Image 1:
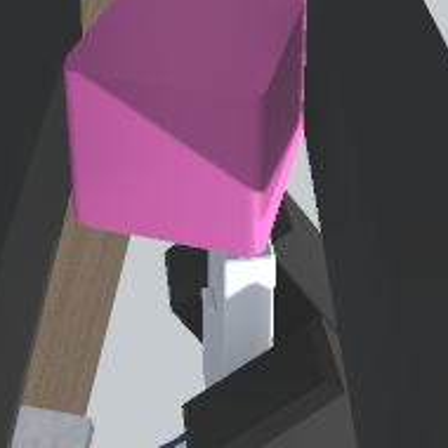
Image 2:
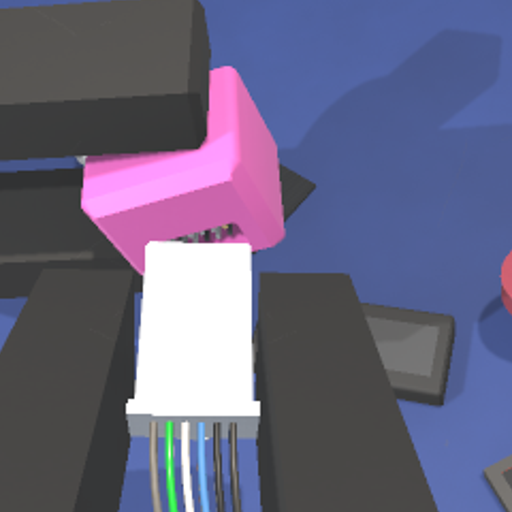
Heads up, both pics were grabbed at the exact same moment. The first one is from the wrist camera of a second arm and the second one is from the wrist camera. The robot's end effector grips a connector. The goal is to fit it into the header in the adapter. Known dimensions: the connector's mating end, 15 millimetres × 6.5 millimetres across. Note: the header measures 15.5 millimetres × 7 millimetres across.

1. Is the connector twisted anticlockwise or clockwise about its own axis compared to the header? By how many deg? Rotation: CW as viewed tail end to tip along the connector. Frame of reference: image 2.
24 degrees clockwise
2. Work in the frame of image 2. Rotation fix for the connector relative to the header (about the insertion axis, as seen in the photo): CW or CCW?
CCW
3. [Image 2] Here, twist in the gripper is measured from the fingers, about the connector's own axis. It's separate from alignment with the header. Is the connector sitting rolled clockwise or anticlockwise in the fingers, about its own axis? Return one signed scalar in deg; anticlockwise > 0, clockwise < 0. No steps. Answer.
0
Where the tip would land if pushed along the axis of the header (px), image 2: (198, 210)
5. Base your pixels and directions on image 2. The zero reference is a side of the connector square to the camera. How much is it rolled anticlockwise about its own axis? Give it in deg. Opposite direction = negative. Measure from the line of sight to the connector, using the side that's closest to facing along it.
1
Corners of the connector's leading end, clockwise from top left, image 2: (146, 240), (251, 242), (248, 267), (148, 265)
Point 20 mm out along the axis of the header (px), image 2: (200, 357)
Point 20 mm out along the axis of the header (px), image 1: (172, 298)
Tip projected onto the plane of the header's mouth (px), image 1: (239, 167)
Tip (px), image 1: (239, 219)
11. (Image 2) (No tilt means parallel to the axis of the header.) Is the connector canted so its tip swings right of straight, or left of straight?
Right
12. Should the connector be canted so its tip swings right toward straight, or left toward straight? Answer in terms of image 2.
Left
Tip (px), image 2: (198, 254)
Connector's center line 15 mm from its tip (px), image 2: (195, 346)
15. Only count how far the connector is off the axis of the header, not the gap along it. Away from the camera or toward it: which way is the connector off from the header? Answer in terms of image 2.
toward
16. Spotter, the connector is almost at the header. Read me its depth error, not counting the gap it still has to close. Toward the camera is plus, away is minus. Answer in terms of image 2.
+9 mm
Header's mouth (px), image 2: (199, 246)
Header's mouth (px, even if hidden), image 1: (167, 173)
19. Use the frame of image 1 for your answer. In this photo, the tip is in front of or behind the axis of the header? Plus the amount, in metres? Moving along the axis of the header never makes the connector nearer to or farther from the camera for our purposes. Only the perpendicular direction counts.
0.001 m behind
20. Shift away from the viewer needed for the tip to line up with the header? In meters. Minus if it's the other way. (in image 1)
-0.001
